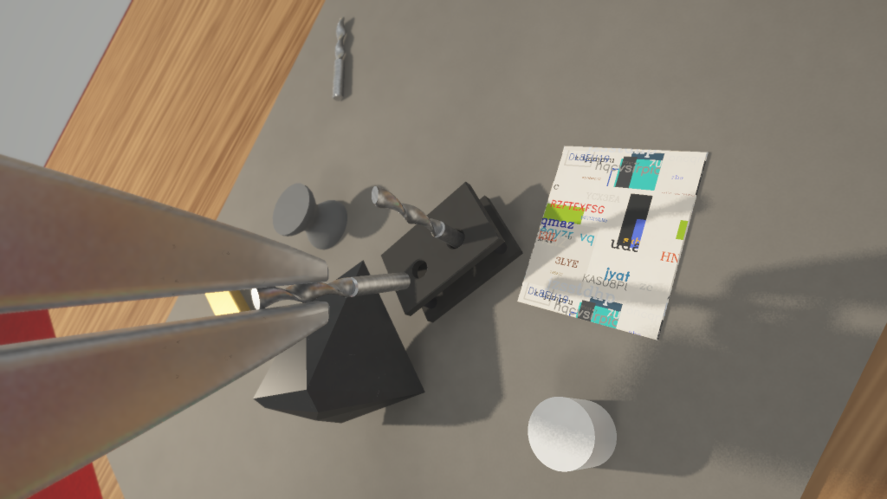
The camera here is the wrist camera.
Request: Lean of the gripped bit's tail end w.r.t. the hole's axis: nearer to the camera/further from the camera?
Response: Nearer
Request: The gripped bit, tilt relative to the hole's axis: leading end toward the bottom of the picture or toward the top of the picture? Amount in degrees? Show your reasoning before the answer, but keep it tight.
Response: Leading end at [404, 280]
50 mm back along its center line: [289, 294]
If it were straight, that would be at [291, 238]
The difference has a component of 52.0 px toward the bottom of the picture
At about 3.67 px/mm, that's 52.0 / 3.67 = 14.2 mm
Its tail end leans asin(14.2 / 50) = 16° that way, so its leading end points toward the top of the picture
Answer: 16 deg up
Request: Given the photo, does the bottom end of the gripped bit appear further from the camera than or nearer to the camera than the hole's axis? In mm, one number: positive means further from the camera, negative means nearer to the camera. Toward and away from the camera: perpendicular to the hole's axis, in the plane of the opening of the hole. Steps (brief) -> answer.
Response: Leading end at [404, 280], hole at [418, 268]
Gap along the axis ≈ 15.8 mm
Pushed straight in, it lands at [430, 290]
Its miss has a component of 18.8 px nearer to the camera
Scale that way ≈ 1.98 px/mm
Offset = 18.8 / 1.98 = 9.5 mm
Answer: -9.5
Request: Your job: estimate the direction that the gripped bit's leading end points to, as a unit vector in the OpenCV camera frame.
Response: [0.56, -0.02, 0.83]
